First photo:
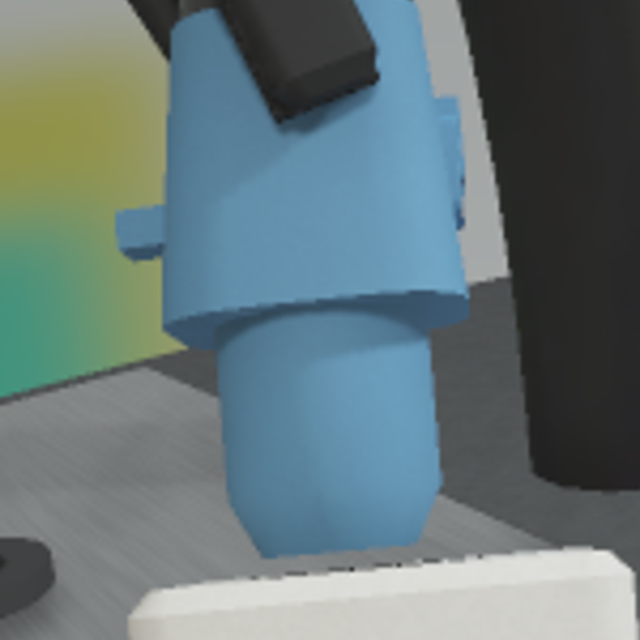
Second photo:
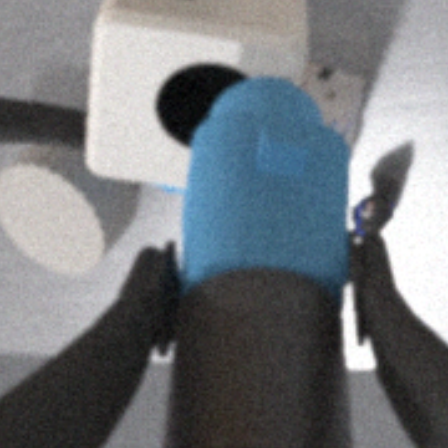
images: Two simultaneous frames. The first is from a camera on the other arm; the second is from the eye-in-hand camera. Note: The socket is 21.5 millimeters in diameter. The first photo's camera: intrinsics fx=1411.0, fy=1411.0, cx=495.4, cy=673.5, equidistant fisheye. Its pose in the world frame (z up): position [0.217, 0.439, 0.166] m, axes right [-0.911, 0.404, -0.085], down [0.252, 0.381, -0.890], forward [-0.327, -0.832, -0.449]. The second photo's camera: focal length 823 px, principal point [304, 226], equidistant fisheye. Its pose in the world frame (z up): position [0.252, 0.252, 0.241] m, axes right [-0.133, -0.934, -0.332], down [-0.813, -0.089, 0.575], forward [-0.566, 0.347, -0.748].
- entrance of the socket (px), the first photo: [365, 568]
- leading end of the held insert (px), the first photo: [340, 551]
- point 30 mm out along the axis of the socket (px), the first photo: [338, 244]
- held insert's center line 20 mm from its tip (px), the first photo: [322, 350]
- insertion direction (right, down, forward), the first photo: [0.09, 0.99, 0.09]
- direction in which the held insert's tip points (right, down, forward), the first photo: [0.09, 0.99, 0.10]
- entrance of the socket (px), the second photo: [209, 109]
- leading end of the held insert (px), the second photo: [267, 109]
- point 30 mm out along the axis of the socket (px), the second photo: [197, 214]
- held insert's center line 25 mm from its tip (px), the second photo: [264, 195]
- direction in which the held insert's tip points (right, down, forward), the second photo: [-0.02, -0.68, 0.74]
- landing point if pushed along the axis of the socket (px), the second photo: [267, 104]
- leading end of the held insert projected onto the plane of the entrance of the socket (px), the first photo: [341, 569]
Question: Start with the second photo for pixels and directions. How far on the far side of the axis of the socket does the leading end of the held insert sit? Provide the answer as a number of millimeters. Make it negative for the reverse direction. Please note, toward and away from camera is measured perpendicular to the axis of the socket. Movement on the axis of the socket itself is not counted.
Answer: -2.0
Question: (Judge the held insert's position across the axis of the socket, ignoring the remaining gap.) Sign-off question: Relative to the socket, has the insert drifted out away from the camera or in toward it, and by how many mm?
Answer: In toward the camera, 2.0 mm
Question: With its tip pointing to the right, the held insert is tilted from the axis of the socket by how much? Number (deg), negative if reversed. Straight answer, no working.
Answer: 0.3
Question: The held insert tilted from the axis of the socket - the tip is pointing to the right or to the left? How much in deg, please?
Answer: 0.3° right
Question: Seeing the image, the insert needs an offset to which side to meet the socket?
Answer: The left
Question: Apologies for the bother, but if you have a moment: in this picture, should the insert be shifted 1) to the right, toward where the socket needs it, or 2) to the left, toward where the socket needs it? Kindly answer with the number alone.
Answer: 2
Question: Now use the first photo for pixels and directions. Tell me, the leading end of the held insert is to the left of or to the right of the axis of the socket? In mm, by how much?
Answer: 2.2 mm left
